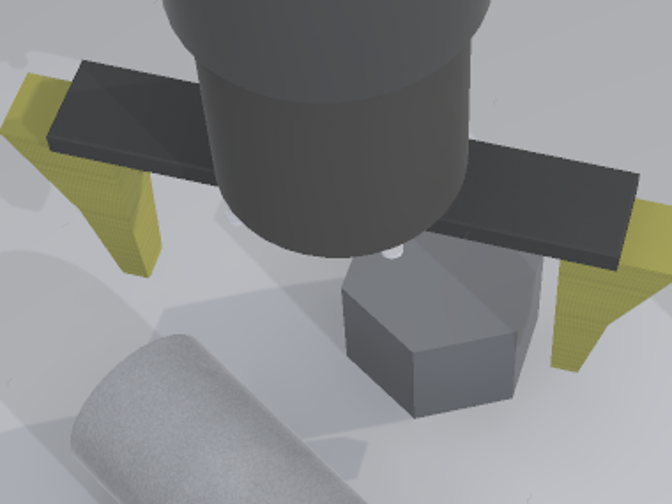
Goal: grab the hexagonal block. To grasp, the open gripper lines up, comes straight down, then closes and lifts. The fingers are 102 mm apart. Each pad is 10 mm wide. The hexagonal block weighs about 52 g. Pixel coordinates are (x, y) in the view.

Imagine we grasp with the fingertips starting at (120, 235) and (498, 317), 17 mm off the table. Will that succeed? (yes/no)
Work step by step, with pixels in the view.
Way in: a finger hits the hexagonal block at (497, 296).
Answer: no
